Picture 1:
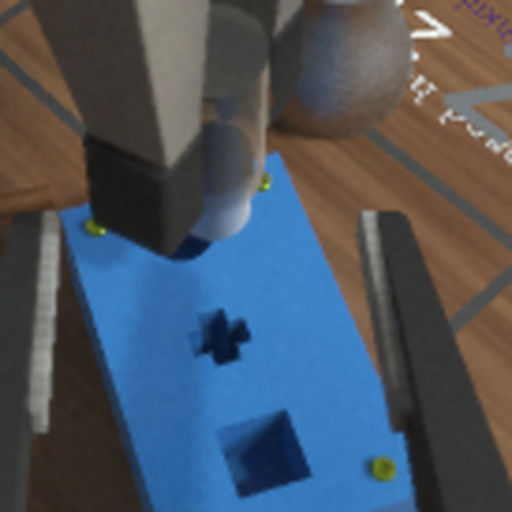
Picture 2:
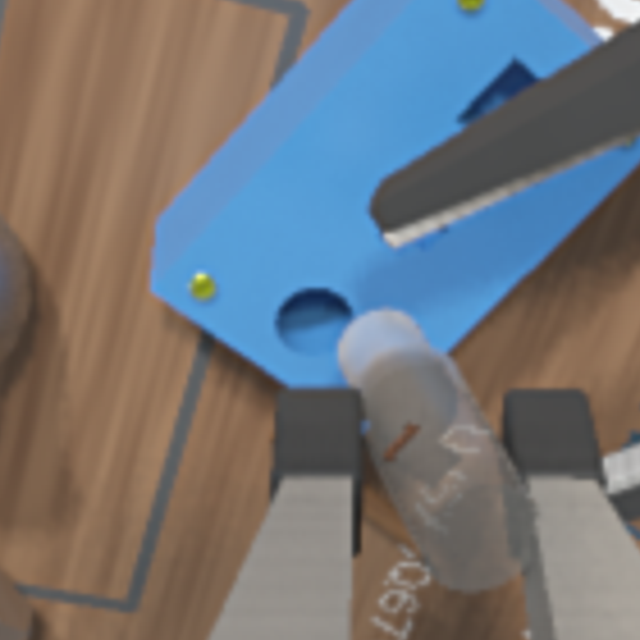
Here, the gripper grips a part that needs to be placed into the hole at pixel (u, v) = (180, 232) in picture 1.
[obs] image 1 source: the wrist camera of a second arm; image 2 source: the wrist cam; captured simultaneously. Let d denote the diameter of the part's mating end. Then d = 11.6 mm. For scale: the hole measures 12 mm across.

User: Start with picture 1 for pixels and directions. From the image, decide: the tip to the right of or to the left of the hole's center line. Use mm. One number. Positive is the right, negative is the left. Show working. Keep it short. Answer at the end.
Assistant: Tip at (212, 207), hole at (180, 232)
Gap along the axis ≈ 25.8 mm
Pushed straight in, it lands at (212, 291)
Its miss has a component of 31.1 px to the right
Scale that way ≈ 5.7 px/mm
Offset = 31.1 / 5.7 = 5.5 mm
Final answer: 5.5
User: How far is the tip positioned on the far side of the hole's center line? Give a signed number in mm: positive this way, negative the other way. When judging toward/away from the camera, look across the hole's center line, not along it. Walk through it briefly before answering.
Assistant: Picture 1: tip at (212, 207), hole at (180, 232)
Picture 2: tip at (380, 347), hole at (314, 322)
Let g be the gap along the axis, d the offset away from picture 1's camera, and s the offset to the right in picture 1
s ≈ 5.4 mm
In picture 1 it looks 3.8 mm out along the axis: 0.54 g + 0.84 d - 0.02 s = 3.8
In picture 2 it looks 8.2 mm across the axis (right is positive): -0.89 d - 0.45 s = 8.2
Solving: g = 25.8 mm, d = -11.9 mm
Final answer: -11.9
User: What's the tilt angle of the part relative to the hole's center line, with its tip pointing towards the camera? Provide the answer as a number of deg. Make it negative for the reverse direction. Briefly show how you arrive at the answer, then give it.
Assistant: Tip at (212, 207)
30 mm back along its center line: (214, 112)
If it were straight, that would be at (214, 81)
The difference has a component of 29.3 px nearer to the camera
At about 5.9 px/mm, that's 29.3 / 5.9 = 5.0 mm
Its rear end leans asin(5.0 / 30) = 10° that way, so its tip points further from the camera
Final answer: -10
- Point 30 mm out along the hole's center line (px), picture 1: (177, 128)
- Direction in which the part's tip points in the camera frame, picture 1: [0.05, 0.38, 0.92]
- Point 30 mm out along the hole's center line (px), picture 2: (326, 436)
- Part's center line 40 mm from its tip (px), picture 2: (467, 510)
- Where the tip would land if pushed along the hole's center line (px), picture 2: (364, 256)
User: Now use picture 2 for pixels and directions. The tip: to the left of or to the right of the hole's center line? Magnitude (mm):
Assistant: Right, 8.6 mm
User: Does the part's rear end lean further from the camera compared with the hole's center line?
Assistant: No
